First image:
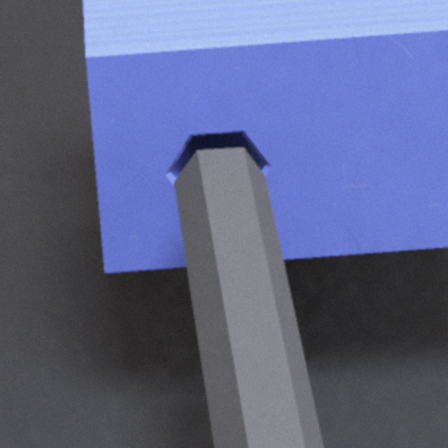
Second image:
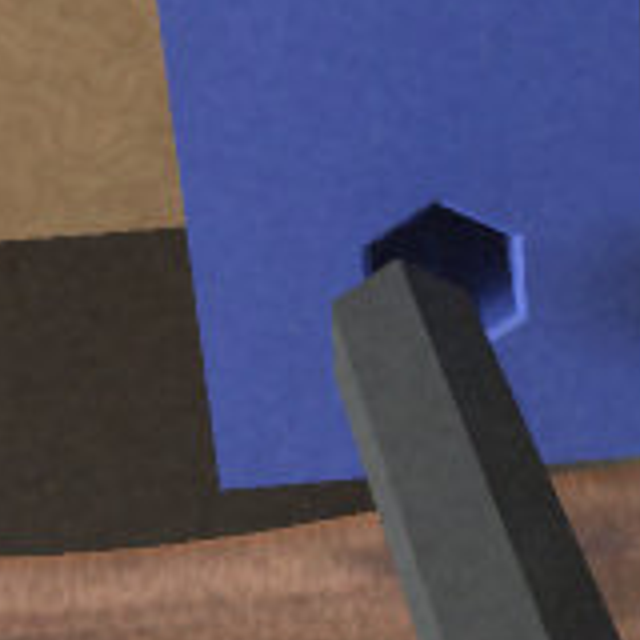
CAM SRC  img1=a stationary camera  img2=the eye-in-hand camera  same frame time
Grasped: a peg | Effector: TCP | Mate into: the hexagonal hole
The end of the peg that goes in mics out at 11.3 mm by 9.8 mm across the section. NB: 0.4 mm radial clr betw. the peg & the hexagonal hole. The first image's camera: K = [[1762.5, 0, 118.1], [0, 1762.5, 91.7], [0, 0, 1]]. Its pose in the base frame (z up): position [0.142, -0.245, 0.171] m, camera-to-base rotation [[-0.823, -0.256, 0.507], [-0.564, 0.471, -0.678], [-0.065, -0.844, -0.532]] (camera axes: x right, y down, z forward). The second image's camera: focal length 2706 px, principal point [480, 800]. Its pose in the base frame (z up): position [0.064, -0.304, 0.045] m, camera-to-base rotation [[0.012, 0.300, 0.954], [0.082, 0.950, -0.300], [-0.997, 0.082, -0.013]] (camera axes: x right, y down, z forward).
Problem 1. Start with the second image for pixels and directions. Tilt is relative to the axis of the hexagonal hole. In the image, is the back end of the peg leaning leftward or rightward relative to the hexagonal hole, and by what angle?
Rightward, 7°
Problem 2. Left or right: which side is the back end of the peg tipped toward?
Right
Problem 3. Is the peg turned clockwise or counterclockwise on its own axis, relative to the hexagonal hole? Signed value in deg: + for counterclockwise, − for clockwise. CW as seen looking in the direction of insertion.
-3
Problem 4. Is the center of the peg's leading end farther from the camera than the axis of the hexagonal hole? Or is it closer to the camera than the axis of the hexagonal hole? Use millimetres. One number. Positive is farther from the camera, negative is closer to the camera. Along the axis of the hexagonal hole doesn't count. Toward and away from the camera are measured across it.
0.3
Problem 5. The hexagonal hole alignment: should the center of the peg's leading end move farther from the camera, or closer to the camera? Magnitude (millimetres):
Closer, 0.3 mm
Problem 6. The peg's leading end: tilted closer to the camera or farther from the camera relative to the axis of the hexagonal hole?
Farther
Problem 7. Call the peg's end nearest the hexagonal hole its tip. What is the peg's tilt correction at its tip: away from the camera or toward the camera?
The tip needs 2° toward the camera.
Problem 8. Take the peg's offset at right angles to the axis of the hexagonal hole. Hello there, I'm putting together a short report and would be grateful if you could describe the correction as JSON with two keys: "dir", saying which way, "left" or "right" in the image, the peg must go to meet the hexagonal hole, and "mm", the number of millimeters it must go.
{"dir": "right", "mm": 3.6}
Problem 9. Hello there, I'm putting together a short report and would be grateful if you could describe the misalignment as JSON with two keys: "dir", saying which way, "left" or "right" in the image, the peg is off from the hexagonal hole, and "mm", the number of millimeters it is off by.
{"dir": "left", "mm": 3.6}
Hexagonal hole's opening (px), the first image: [218, 170]
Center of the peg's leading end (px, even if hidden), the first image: [218, 175]
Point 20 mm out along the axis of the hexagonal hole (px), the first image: [233, 267]
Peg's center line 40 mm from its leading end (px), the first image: [265, 425]
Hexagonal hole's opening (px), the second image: [444, 284]
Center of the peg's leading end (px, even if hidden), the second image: [399, 328]
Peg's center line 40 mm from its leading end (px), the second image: [500, 598]
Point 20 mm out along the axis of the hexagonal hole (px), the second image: [458, 411]
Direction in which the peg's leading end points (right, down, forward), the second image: [-0.17, -0.54, 0.82]
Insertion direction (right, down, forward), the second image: [-0.06, -0.58, 0.81]
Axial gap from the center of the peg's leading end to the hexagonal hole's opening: 6.0 mm
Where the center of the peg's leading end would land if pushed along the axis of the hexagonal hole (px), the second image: [396, 292]
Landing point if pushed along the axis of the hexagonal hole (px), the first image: [214, 147]
